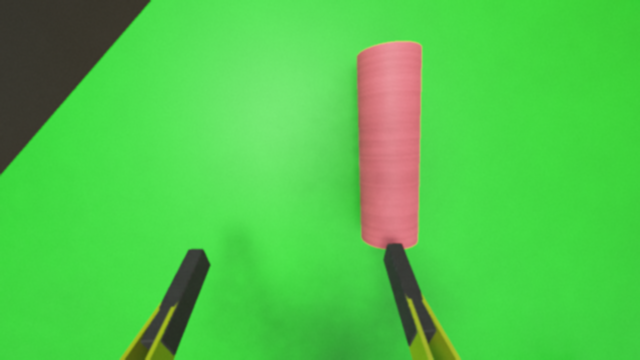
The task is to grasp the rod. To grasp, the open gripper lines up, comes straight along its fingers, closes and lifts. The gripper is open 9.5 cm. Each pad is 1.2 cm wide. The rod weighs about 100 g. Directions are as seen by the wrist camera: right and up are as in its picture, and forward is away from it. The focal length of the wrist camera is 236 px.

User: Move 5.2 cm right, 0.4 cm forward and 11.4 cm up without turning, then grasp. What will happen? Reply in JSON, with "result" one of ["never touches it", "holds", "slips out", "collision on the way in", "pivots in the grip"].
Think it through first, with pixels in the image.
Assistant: Open fingertips: (306, 48) and (475, 47)
Their height above the table: 2.1 cm
Way in: clear.
The fingers overlap it by 1.9 cm from their tips.
Width at the pads: 3.5 cm
Once gripped, the pads press on it about 5° from head-on.
Weight: about 100 g
Center of mass: (388, 151)
The pads can hold that.
Answer: {"result": "holds"}
